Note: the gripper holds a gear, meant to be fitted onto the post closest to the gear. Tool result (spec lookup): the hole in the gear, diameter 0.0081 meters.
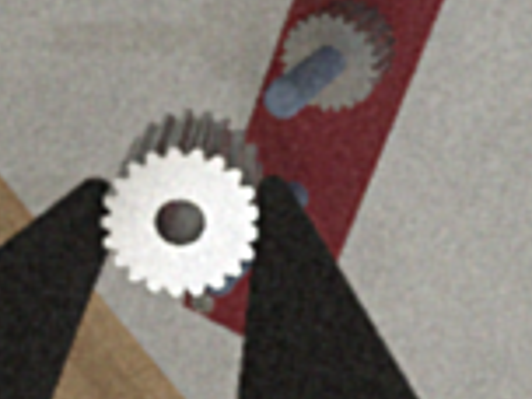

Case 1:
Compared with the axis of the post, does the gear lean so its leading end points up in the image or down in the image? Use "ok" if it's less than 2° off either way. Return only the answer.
ok
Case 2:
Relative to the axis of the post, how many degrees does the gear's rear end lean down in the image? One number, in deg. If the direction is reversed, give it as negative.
0
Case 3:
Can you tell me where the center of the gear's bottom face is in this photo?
(193, 175)
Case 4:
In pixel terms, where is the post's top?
(280, 100)
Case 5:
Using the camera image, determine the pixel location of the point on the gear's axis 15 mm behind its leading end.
(183, 211)
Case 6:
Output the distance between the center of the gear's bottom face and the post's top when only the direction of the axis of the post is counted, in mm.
42 mm
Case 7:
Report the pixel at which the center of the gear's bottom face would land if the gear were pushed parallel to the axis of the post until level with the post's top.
(282, 103)
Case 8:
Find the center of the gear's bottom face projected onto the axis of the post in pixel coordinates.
(190, 171)
